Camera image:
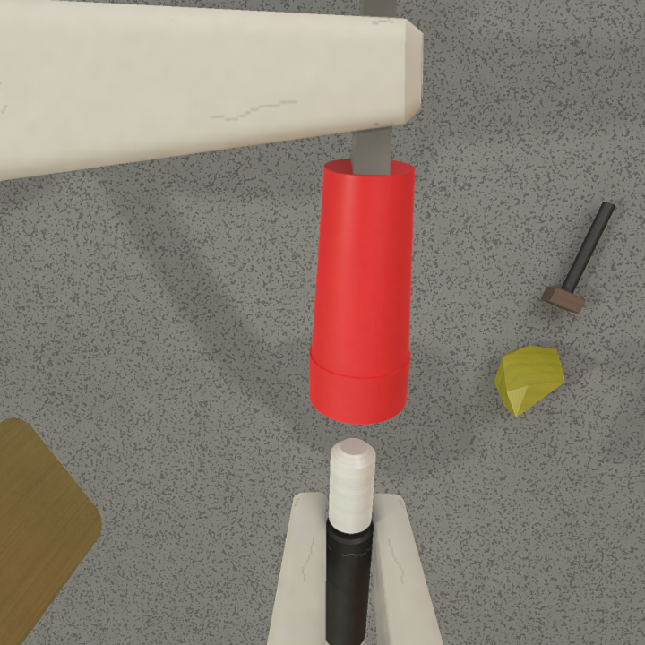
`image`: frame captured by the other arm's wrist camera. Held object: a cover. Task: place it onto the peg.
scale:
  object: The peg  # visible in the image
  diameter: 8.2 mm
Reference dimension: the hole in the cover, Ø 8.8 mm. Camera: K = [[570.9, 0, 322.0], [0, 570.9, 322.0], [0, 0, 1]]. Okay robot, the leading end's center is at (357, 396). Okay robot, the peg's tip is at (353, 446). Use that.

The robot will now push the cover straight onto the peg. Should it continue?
Yes. It's lined up and straight, so push it straight on.
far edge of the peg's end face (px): (354, 437)
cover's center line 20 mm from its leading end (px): (363, 287)
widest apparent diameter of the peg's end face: 27 px
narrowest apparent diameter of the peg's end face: 17 px
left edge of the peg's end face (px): (340, 445)
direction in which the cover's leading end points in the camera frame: [-0.02, 0.89, 0.45]
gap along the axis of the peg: 10.8 mm
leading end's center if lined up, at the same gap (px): (356, 395)
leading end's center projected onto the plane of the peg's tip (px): (355, 447)
